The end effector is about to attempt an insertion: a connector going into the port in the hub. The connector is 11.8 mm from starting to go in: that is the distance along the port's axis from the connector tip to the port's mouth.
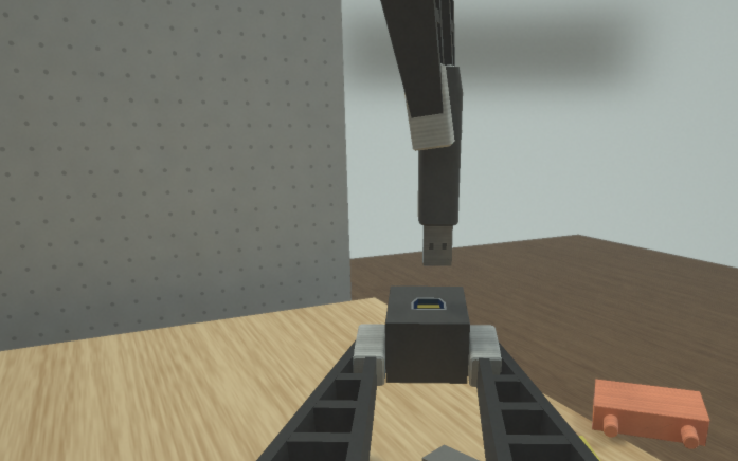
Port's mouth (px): (428, 303)
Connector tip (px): (436, 262)
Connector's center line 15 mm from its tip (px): (437, 209)
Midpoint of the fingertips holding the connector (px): (439, 141)
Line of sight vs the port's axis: 68.3°
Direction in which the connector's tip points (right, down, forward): [-0.01, 0.92, 0.39]
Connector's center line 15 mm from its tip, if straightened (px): (437, 209)
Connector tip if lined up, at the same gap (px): (429, 264)
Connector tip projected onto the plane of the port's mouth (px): (435, 300)

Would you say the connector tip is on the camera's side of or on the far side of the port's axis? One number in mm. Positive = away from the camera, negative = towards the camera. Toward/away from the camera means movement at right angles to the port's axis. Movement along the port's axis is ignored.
2.4

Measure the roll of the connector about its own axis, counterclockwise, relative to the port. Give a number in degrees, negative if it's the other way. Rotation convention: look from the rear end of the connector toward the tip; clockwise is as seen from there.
2.0
